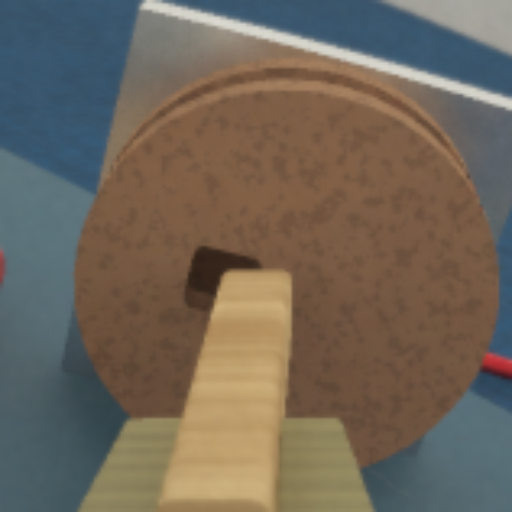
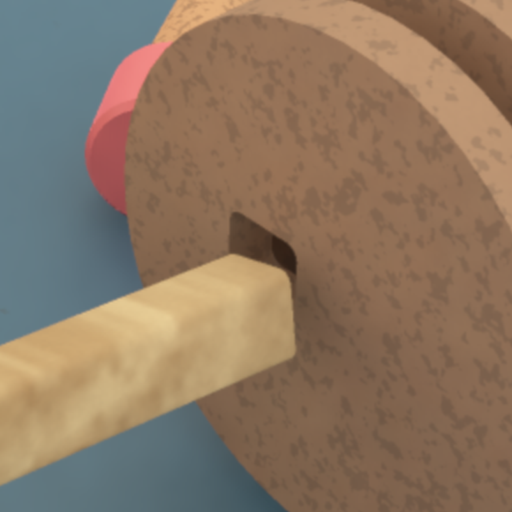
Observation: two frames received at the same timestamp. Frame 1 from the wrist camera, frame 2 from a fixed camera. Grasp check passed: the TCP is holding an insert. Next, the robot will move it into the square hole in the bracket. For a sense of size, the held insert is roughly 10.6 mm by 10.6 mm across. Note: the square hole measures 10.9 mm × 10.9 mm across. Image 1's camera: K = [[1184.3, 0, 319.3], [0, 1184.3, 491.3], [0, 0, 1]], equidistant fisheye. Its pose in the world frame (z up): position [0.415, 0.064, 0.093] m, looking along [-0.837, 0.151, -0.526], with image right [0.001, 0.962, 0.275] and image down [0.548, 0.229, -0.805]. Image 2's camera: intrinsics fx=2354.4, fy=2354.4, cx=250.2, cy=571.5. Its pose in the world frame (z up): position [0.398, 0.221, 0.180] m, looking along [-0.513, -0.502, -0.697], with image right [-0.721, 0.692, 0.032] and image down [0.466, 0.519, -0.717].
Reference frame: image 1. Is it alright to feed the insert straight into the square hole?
No. Swing the insert's tail end 6° further from the camera, pivoting on its tip. Roll it 16° clockwise, as seen from its tail end. Shift the insert 6 mm to the left. Then slide it straight in.
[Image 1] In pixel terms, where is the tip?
(257, 303)
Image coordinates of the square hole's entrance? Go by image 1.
(221, 283)
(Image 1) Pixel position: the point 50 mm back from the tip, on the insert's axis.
(233, 438)
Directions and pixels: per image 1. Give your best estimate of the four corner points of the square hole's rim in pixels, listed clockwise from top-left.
(196, 243), (264, 260), (246, 322), (180, 305)
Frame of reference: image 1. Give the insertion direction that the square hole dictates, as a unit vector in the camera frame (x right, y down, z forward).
[0.00, -0.55, 0.84]
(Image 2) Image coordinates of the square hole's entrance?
(261, 266)
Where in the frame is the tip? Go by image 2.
(260, 306)
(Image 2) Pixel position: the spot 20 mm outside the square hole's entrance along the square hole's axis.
(130, 340)
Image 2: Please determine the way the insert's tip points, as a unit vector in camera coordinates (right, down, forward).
[0.74, -0.37, 0.56]
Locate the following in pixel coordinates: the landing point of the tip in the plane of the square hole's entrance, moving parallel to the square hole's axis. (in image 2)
(297, 284)
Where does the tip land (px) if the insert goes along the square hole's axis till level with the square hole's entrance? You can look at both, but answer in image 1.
(258, 288)
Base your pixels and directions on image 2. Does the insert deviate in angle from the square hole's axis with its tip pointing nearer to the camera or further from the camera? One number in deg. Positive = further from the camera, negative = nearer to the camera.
3
